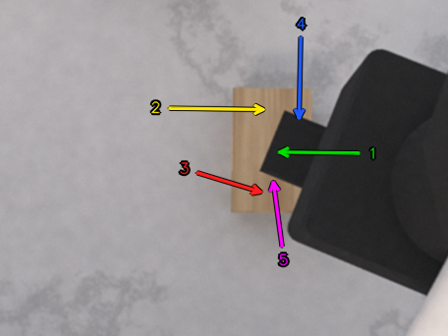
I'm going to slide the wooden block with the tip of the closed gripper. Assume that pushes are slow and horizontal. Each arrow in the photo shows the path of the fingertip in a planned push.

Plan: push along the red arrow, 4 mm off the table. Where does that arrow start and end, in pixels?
From (197, 172) to (260, 191)

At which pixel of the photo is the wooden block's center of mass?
(270, 152)

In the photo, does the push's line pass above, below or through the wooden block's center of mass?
Below it

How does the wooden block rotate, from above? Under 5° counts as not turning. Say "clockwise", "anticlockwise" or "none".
anticlockwise
